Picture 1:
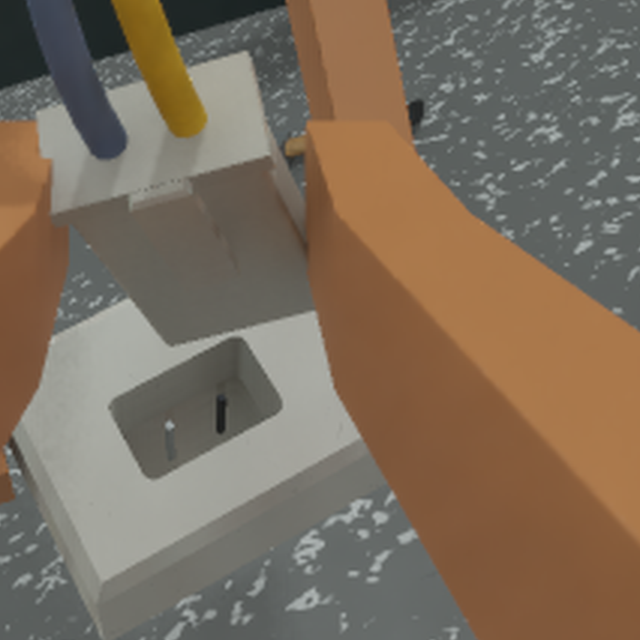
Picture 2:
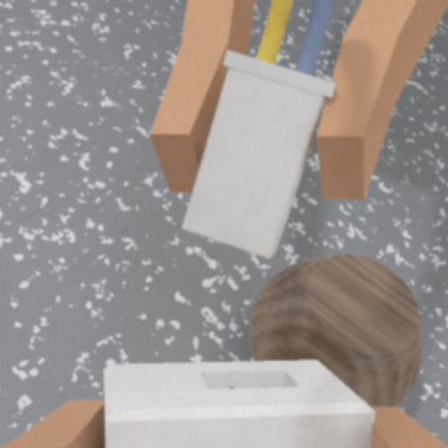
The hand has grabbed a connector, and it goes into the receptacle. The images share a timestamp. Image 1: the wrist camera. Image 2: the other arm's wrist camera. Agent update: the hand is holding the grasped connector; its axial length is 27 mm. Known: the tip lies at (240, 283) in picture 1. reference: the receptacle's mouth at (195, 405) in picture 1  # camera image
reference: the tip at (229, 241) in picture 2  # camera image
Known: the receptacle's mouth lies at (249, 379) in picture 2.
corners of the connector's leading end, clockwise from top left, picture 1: (152, 261), (314, 218), (335, 307), (165, 349)
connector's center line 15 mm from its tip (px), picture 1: (193, 206)
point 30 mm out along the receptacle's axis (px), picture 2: (257, 202)
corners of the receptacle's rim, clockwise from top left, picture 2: (200, 372), (285, 370), (300, 386), (208, 389)
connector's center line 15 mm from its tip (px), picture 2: (258, 150)
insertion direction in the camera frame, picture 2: [-0.03, 0.97, 0.25]
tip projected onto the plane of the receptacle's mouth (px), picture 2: (224, 379)
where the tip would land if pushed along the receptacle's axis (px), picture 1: (234, 388)

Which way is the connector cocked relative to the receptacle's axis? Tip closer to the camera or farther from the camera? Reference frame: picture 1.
farther

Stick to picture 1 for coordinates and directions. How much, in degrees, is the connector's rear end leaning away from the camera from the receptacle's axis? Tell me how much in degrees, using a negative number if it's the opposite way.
-2

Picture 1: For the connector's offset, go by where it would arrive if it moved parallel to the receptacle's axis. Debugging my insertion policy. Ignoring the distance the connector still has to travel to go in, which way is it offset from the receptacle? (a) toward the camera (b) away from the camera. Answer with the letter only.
b

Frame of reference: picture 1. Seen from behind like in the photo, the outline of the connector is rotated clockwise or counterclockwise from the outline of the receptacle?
clockwise

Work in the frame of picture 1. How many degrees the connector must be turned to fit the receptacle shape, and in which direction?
21° counterclockwise

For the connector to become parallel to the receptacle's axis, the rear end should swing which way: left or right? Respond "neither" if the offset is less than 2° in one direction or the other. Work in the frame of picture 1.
right

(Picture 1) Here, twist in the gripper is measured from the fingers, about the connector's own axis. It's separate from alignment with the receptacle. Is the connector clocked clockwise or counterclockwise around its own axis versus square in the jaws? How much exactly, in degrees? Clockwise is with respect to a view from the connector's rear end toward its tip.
9° counterclockwise

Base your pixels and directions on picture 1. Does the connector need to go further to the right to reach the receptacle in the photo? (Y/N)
N

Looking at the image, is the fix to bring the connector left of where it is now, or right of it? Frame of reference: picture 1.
The fix is to bring it left.

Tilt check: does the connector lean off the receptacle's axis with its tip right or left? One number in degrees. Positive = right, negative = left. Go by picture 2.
-15

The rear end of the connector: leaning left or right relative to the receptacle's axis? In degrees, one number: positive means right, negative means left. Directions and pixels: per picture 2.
15

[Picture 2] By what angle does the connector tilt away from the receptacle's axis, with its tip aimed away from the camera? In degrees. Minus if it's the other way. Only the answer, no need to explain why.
3
